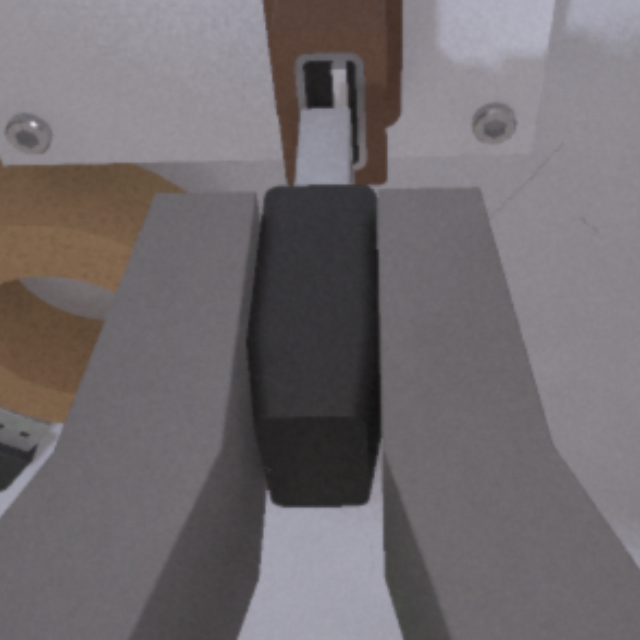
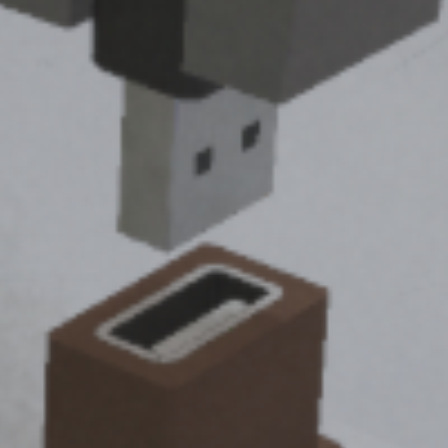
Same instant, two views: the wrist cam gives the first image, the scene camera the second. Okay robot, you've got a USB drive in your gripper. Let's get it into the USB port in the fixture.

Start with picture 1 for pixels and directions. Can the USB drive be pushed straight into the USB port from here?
Yes. It's lined up and straight, so push it straight in.
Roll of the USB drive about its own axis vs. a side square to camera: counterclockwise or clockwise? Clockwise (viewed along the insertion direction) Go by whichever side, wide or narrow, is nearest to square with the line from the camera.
Counterclockwise
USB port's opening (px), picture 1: (332, 115)
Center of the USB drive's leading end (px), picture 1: (329, 160)
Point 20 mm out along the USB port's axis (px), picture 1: (326, 252)
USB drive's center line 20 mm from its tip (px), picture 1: (322, 317)
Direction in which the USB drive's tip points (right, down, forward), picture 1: [0.00, -0.74, 0.67]
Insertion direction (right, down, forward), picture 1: [0.00, -0.74, 0.67]
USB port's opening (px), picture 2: (190, 312)
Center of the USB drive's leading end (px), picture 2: (195, 214)
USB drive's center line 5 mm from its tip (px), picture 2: (199, 148)
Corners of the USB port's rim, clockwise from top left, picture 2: (103, 333), (214, 268), (274, 292), (164, 358)
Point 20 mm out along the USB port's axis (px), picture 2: (205, 46)
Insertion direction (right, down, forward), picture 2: [-0.02, 0.90, 0.44]
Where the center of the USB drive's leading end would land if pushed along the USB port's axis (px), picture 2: (189, 311)
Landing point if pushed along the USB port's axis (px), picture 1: (331, 114)
